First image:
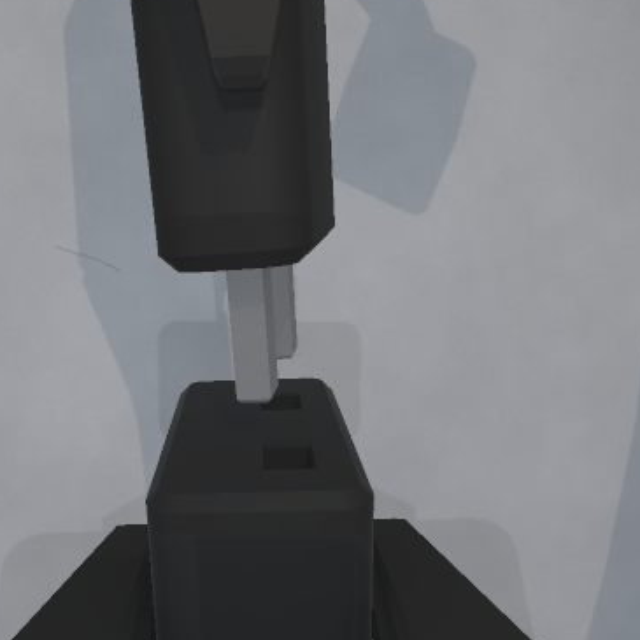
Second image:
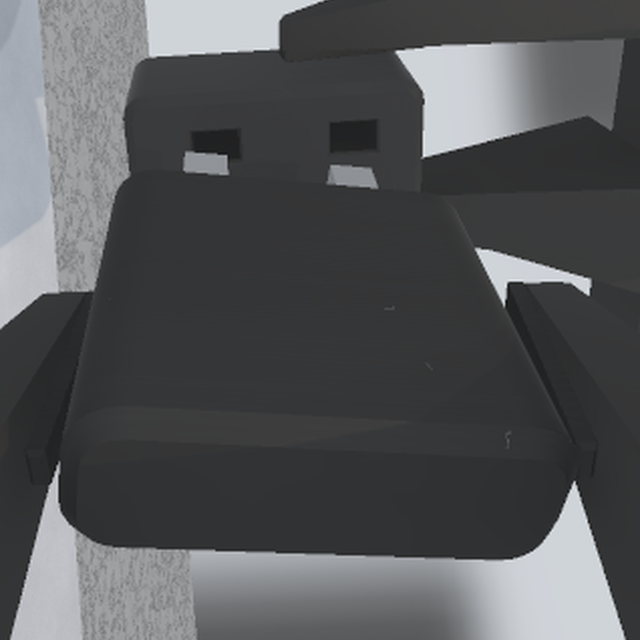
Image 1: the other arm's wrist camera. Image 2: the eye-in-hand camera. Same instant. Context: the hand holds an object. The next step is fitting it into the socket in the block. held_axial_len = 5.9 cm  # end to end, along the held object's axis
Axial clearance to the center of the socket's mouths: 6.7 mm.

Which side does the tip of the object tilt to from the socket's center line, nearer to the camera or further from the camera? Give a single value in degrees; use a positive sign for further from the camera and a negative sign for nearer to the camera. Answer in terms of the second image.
-2
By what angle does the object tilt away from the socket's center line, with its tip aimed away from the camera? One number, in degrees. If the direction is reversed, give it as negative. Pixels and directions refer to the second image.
-2
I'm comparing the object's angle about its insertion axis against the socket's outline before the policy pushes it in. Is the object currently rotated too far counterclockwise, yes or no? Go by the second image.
No.
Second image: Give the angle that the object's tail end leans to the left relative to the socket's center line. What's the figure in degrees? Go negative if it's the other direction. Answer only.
1
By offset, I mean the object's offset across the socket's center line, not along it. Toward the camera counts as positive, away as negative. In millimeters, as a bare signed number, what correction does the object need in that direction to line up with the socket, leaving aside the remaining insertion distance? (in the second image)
1.2
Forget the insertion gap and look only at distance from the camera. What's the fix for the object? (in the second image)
Move it toward the camera.
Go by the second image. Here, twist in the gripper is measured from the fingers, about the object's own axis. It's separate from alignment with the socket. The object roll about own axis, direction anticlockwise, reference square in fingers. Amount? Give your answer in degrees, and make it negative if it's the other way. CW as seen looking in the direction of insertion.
-10
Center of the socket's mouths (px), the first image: [284, 425]
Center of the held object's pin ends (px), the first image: [271, 373]
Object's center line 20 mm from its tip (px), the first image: [260, 219]
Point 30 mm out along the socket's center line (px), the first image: [279, 192]
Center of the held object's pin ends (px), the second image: [277, 170]
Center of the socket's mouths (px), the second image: [285, 142]
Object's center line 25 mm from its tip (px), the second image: [291, 267]
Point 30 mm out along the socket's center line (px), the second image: [307, 240]
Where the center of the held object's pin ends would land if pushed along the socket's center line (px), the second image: [273, 151]
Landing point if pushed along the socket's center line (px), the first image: [272, 421]
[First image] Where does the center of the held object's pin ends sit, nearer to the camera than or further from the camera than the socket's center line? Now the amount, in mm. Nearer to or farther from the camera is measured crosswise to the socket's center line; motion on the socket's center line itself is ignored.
1.8 mm further
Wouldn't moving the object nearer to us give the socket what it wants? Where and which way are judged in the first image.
Yes
